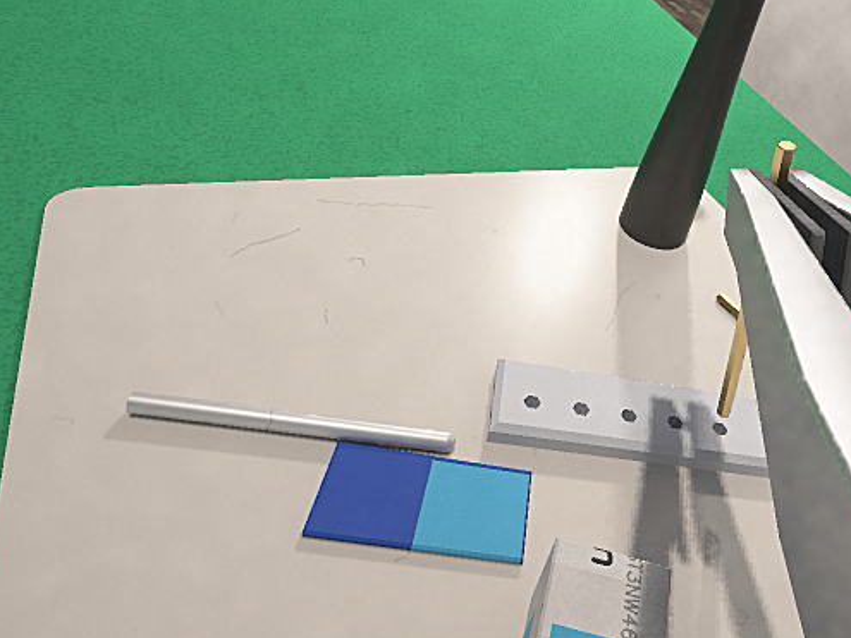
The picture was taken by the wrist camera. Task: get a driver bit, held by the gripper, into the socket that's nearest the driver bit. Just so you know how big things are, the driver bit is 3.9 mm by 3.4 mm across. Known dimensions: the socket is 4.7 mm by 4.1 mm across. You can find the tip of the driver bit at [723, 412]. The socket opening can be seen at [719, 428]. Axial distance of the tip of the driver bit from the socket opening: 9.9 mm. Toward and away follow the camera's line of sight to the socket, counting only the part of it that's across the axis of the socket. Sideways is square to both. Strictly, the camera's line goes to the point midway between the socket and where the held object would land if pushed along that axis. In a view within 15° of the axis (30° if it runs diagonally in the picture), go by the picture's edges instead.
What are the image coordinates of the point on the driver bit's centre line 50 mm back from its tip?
[756, 272]
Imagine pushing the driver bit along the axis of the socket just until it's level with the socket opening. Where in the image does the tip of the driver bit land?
[710, 436]
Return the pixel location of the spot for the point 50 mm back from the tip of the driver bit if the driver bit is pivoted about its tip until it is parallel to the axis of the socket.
[803, 268]
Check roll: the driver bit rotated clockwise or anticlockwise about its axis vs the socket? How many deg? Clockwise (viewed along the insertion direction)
Hard to tell from this view: somewhere between 15.0 degrees clockwise and 26.0 degrees anticlockwise. A closer look or another angle would help.
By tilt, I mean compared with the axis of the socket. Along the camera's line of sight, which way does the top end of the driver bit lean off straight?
Toward the camera
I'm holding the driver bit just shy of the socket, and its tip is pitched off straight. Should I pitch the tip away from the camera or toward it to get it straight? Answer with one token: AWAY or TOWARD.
TOWARD
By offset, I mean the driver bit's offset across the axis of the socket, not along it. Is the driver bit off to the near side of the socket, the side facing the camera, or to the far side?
near
